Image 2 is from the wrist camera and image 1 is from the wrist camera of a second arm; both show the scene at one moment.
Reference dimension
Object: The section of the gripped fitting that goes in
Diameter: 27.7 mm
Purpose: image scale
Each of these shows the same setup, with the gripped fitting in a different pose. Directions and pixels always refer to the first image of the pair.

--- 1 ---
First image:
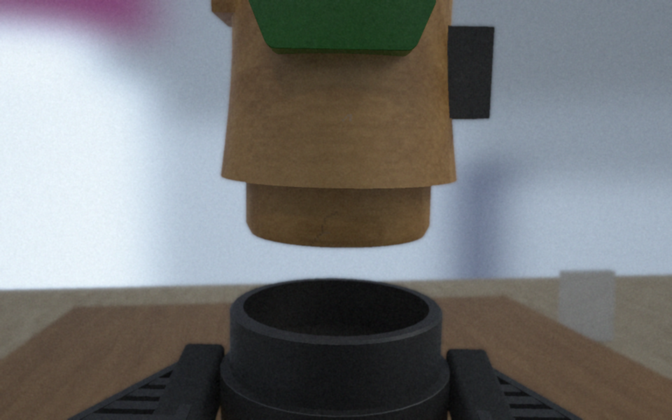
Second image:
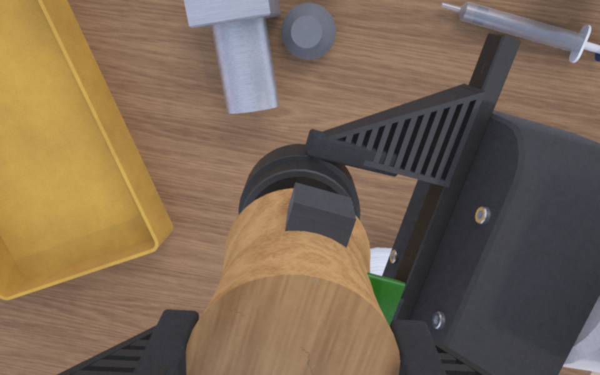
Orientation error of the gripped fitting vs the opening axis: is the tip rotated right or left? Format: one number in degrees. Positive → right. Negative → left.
0.0
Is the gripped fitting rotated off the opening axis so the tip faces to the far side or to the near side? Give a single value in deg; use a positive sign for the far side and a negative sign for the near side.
0.0
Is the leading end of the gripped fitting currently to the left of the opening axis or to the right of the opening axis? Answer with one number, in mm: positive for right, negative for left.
0.0
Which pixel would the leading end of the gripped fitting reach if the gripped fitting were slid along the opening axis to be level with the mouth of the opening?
[336, 303]
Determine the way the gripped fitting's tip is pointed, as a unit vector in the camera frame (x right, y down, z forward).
[-0.02, 0.99, 0.14]
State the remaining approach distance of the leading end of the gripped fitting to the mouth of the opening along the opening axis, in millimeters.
11.5 mm

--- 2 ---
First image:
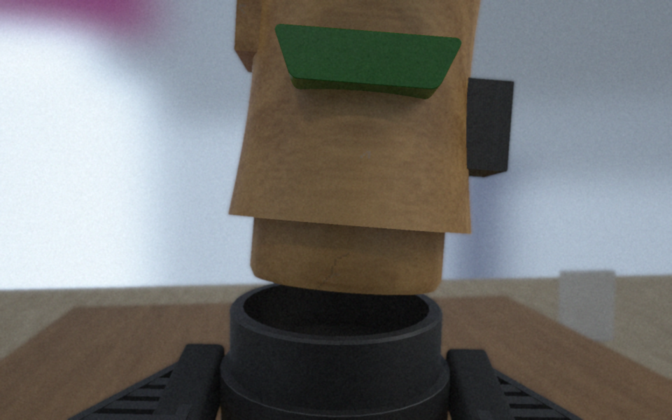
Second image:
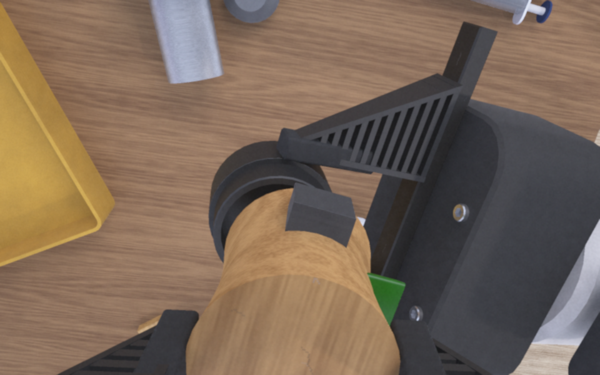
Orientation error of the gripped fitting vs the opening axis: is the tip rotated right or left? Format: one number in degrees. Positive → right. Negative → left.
-3.4
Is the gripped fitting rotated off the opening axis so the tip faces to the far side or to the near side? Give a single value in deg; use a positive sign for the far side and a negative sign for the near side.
-8.9
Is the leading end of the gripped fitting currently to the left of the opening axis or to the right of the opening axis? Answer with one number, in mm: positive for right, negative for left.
+1.2
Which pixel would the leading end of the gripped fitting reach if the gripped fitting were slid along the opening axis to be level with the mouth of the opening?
[343, 314]
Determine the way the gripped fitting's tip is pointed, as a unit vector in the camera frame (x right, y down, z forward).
[-0.08, 1.00, -0.01]
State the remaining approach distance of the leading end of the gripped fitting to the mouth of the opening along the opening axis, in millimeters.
5.0 mm

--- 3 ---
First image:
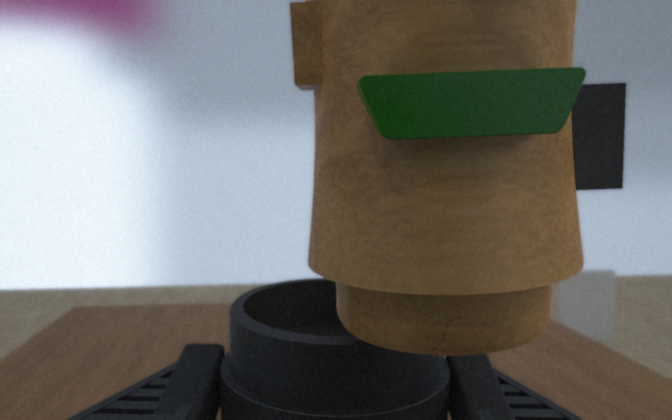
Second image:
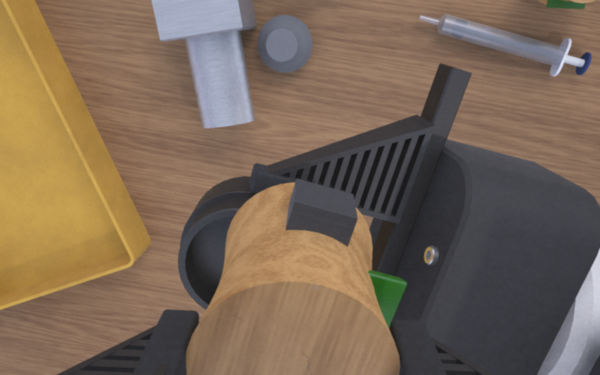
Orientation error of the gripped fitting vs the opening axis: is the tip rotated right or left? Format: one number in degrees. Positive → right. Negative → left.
+3.2
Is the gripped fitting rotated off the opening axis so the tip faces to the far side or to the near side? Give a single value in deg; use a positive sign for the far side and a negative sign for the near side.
+0.7
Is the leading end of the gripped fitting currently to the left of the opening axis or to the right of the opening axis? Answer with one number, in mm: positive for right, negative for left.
+15.0
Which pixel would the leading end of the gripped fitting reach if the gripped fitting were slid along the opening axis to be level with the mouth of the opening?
[440, 333]
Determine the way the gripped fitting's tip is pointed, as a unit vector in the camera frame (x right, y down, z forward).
[0.04, 0.99, 0.15]
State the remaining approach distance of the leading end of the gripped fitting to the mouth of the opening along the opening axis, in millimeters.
2.3 mm
